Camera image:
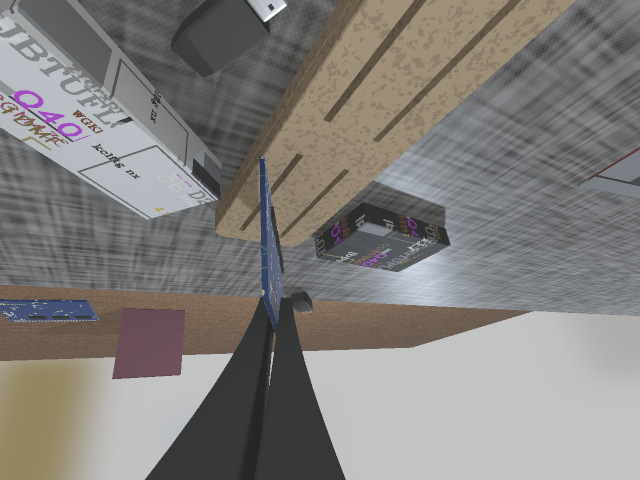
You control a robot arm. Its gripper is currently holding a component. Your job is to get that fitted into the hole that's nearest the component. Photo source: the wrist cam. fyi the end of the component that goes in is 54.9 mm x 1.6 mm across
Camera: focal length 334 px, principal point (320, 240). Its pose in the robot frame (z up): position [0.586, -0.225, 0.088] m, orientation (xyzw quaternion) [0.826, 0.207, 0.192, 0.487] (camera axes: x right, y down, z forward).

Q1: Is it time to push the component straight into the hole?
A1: Not yet. Swing the component's rear end 7° further from the camera, pivoting on its leading end. Twist it 31° clockwise, as seen from its rear end. Shift the component 0.0020 m to the left. Then push it straight in.
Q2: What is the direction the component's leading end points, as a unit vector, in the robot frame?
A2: [0.07, -0.10, -0.99]
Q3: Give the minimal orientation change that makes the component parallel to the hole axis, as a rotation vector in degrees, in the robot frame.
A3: [6, 4, 0]
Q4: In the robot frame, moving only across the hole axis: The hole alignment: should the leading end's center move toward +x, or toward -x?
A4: -x
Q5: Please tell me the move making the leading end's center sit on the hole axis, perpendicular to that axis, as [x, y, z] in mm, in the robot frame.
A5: [-1.8, -0.9, 0.0]
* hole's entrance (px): (266, 198)
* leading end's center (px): (271, 209)
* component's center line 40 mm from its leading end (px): (276, 304)
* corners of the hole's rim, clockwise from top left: (297, 153), (303, 155), (243, 231), (238, 230)
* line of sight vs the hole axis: 55°
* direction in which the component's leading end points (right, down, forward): [-0.11, -0.82, 0.56]
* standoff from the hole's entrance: 0.0052 m
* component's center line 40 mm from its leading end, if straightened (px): (278, 309)
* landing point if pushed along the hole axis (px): (271, 198)
